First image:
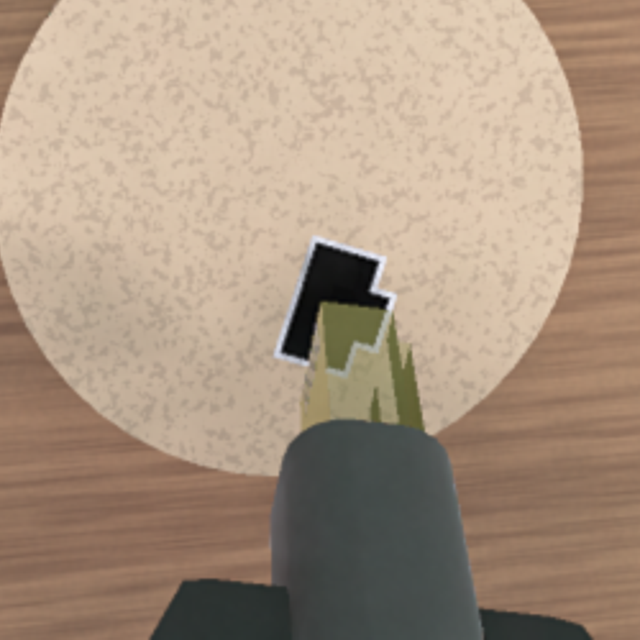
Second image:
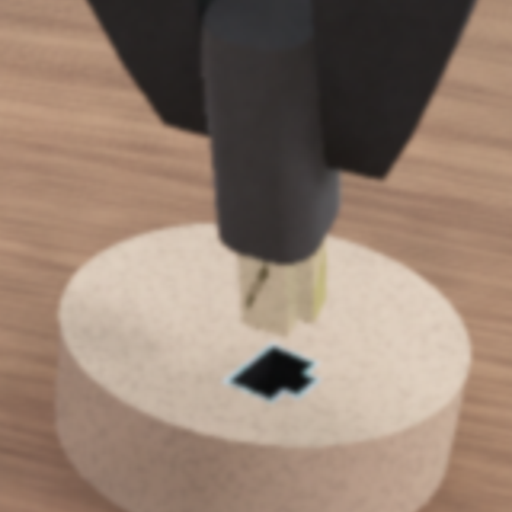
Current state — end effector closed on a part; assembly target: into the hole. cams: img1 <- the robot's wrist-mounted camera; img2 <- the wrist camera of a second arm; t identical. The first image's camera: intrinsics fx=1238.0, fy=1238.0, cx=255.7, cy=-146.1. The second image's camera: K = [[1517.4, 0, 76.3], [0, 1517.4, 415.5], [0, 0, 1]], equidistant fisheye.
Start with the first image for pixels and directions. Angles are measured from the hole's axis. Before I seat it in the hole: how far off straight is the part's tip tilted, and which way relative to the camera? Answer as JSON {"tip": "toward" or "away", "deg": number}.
{"tip": "toward", "deg": 16}
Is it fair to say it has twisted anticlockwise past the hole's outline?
Yes
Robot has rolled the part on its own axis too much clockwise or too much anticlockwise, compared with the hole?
anticlockwise
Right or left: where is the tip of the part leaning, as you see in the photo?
right
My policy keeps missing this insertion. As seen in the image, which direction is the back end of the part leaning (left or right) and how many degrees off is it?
Left, 9 degrees
